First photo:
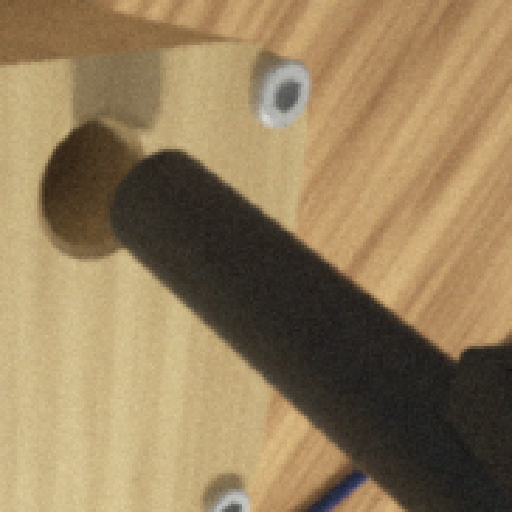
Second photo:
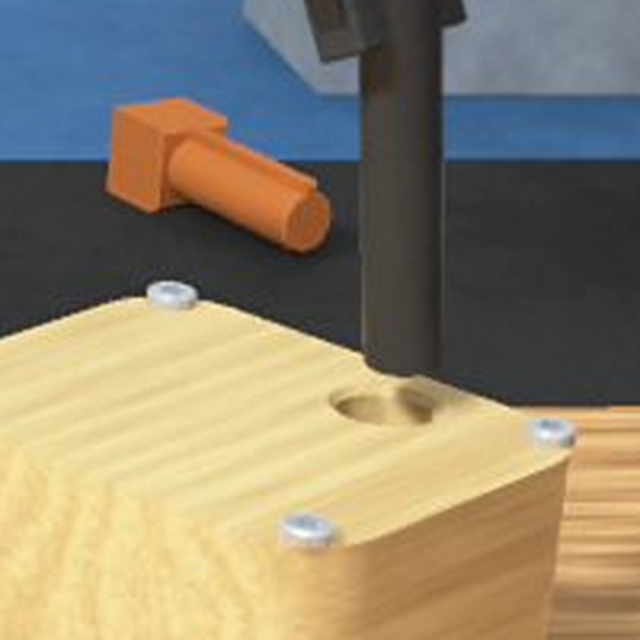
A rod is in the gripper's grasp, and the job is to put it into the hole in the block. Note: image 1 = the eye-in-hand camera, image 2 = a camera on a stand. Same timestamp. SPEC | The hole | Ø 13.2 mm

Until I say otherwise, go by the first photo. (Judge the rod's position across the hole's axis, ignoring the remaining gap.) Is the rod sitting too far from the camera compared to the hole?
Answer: Yes

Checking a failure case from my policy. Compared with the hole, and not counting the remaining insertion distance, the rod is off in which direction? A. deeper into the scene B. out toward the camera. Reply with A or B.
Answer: A

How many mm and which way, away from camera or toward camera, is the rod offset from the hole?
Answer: 1.7 mm away from the camera.

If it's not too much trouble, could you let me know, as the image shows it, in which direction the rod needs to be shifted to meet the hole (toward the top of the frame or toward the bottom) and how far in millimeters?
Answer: Toward the bottom of the frame, 1.0 mm

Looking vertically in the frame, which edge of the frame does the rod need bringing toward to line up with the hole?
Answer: The bottom edge

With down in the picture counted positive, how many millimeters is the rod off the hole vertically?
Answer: -1.0 mm

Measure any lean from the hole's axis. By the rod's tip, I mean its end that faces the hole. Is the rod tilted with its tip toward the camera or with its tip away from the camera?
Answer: It's tilted 6° with its tip toward the camera.

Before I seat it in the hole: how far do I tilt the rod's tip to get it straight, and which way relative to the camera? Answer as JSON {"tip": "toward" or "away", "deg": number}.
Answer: {"tip": "away", "deg": 6}

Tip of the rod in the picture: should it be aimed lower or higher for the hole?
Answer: lower

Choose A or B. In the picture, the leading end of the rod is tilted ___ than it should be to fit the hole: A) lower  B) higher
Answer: B
